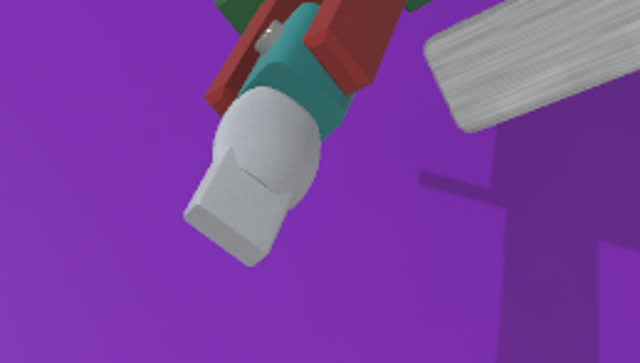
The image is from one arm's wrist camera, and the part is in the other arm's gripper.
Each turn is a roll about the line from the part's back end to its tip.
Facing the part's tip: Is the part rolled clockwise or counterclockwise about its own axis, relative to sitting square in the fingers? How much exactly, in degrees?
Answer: counterclockwise, 16 degrees
